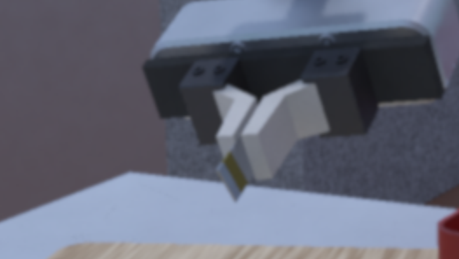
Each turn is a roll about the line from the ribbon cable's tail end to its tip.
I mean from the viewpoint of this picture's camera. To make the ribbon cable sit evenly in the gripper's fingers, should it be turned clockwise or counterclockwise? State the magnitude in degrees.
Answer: clockwise, 12.2 deg

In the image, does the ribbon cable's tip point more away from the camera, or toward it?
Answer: toward
